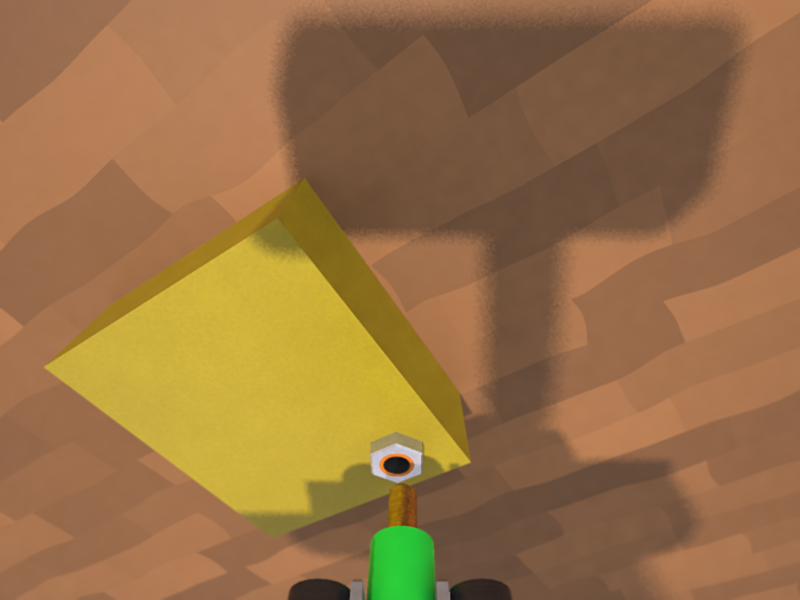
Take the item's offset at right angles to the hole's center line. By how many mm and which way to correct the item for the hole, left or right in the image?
1.3 mm left
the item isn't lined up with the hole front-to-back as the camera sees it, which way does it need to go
back, away from the camera
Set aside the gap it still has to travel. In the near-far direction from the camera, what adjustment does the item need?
Move it farther from the camera.
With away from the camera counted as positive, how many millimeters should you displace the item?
0.7 mm
